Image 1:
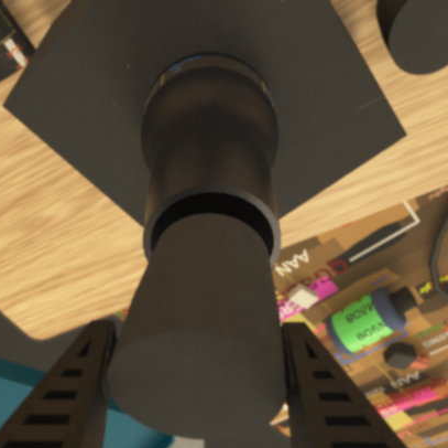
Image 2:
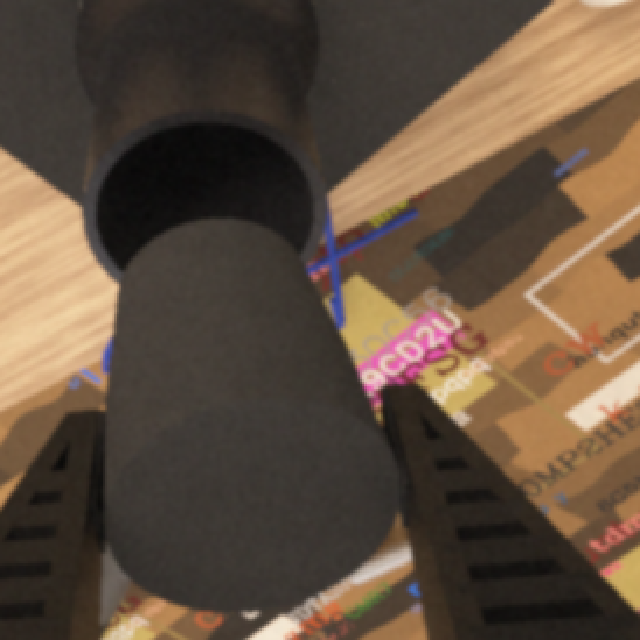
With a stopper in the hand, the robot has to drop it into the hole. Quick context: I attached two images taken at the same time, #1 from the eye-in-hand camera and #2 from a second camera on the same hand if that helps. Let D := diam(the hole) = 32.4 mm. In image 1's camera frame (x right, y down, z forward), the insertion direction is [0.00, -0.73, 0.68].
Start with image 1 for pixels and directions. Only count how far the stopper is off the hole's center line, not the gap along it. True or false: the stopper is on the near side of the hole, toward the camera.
True
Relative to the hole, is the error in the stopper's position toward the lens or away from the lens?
Toward the lens
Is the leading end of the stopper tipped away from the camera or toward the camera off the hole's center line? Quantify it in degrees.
0.3 degrees away
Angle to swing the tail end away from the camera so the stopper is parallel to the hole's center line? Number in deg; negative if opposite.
+0.3
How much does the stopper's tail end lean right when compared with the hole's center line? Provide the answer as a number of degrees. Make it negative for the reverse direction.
-5.2
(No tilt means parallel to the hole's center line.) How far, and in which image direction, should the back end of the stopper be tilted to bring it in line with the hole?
5.2° to the right
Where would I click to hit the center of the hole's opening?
(212, 245)
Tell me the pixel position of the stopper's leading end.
(211, 261)
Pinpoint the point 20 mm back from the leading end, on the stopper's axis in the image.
(204, 323)
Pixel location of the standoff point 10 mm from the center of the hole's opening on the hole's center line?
(212, 271)
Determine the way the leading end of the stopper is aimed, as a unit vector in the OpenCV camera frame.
[0.09, -0.73, 0.68]
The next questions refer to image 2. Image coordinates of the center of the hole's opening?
(205, 216)
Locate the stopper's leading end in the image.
(213, 298)
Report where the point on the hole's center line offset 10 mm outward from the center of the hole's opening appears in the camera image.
(207, 257)
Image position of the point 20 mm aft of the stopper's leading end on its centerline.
(233, 399)
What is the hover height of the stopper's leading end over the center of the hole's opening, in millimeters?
12.7
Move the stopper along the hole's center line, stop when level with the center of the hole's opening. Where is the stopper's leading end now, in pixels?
(210, 244)
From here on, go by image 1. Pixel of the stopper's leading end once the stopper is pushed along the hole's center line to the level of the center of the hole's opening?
(211, 229)
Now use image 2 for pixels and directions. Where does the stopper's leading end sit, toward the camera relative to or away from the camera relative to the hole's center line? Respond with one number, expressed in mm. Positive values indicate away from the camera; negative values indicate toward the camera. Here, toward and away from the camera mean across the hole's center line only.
+5.2
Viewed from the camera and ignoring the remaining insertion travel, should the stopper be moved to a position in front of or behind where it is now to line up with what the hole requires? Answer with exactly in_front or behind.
in_front
